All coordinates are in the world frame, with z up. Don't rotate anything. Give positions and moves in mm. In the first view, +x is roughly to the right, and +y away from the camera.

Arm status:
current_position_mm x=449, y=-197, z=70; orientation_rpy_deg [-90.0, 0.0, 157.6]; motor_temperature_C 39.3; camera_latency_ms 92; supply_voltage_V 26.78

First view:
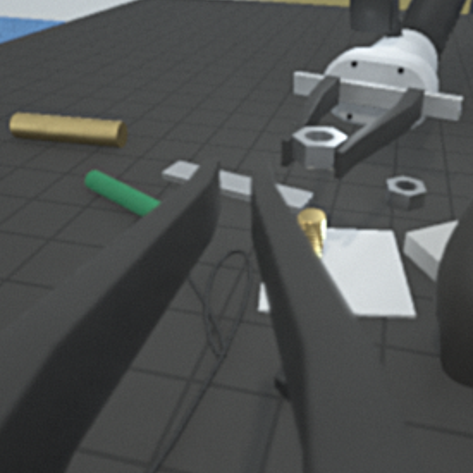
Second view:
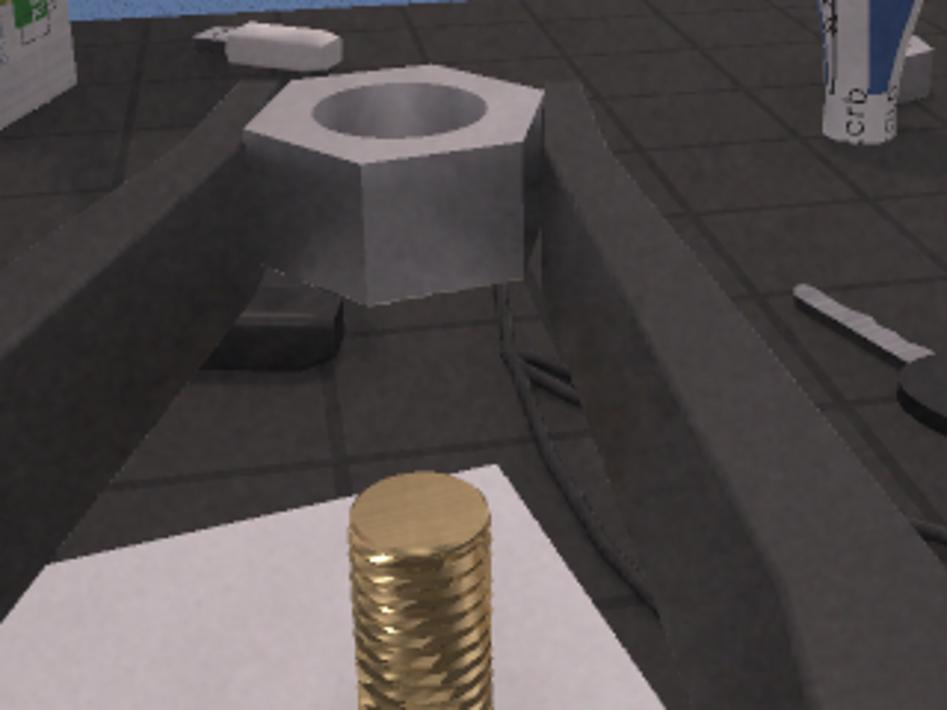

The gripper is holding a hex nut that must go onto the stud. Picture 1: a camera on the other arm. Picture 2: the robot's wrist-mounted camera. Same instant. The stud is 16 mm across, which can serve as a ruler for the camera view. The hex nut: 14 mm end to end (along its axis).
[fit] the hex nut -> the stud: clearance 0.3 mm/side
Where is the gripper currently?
x=449, y=-197, z=70
